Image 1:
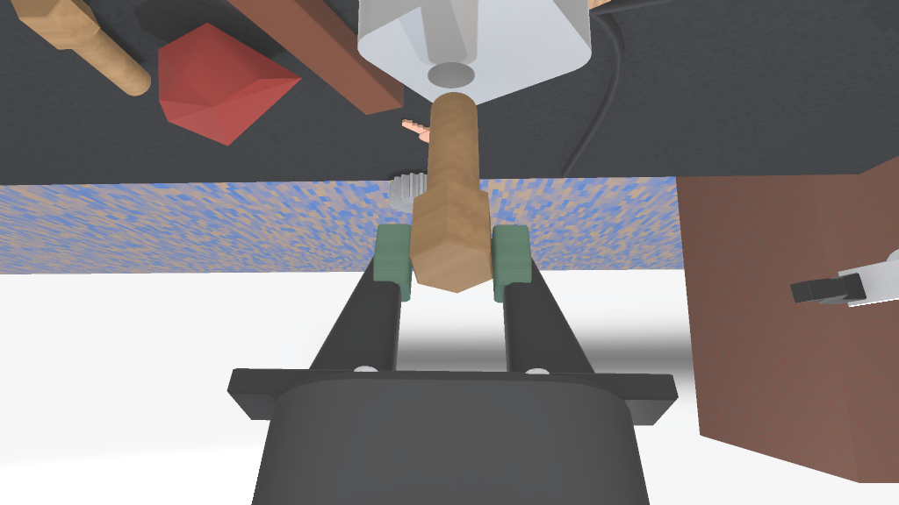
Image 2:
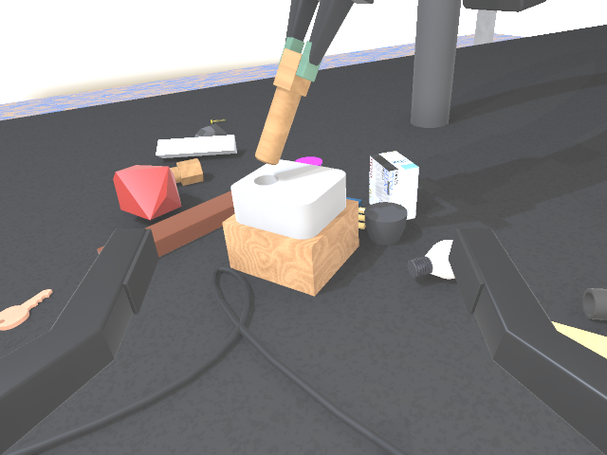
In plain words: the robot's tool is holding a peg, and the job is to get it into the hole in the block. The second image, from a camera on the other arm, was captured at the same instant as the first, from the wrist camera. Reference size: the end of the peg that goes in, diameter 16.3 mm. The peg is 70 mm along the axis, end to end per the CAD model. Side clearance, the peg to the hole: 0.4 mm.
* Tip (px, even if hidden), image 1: [453, 109]
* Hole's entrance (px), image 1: [451, 75]
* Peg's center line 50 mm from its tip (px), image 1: [452, 214]
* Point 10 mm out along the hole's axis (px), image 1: [451, 101]
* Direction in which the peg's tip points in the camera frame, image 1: [0.02, -0.80, 0.60]
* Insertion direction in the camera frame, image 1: [0.00, -0.98, 0.19]
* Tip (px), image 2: [266, 161]
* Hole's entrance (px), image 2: [266, 179]
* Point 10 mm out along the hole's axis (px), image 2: [264, 166]
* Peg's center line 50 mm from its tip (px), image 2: [290, 86]
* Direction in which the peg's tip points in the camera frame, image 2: [-0.34, 0.89, 0.31]
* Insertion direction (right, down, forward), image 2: [0.07, 0.86, 0.51]
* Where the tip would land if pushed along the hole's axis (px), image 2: [268, 180]
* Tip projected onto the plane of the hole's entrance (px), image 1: [453, 74]

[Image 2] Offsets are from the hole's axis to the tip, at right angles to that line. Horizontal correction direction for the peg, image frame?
left

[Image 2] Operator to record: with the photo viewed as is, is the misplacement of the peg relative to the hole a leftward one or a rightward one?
Rightward

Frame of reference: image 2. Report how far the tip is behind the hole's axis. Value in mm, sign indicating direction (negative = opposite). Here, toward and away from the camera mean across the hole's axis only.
-0.6

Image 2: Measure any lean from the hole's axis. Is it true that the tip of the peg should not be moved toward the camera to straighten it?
Yes

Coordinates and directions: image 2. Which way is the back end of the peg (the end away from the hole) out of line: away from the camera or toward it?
Away from the camera

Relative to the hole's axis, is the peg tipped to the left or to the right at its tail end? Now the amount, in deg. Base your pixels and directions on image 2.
Right, 25 degrees

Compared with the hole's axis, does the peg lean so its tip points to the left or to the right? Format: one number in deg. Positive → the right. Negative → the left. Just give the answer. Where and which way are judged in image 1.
+1

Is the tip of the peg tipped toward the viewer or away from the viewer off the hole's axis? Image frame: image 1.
Away

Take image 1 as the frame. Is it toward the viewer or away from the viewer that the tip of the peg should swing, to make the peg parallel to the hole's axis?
Toward
